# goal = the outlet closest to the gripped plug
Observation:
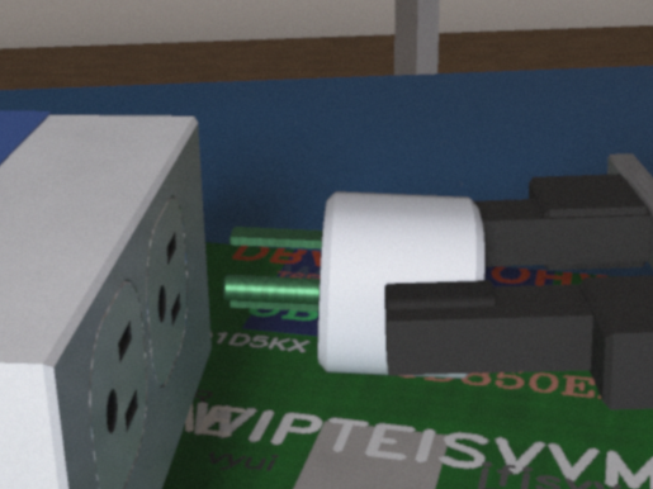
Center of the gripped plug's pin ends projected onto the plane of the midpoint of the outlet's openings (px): (172, 275)
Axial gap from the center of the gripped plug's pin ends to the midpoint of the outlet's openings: 1.05 cm

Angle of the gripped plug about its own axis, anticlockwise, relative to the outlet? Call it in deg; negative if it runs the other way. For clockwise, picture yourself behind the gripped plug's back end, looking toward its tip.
-4

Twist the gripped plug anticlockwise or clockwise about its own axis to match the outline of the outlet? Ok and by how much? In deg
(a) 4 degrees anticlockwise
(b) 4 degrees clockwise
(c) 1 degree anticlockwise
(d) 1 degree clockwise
a

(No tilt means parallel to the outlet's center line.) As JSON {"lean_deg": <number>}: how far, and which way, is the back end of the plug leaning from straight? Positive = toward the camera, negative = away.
{"lean_deg": -3}

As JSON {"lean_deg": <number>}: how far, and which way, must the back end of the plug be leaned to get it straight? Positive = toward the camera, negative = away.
{"lean_deg": 3}
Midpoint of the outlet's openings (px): (168, 290)

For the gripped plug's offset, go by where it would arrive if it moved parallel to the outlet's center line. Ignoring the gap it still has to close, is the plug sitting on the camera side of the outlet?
No

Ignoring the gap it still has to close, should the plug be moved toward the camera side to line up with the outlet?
Yes
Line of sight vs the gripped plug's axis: 84 degrees
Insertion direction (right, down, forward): [-1.00, -0.02, 0.09]

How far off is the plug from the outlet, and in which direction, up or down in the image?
2.9 mm up

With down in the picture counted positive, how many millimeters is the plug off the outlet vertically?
-2.9 mm
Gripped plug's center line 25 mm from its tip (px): (361, 282)
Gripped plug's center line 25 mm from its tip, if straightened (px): (360, 279)

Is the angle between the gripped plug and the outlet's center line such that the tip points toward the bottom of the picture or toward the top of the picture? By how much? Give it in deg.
Up, 1 degree
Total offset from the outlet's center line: 0.46 cm
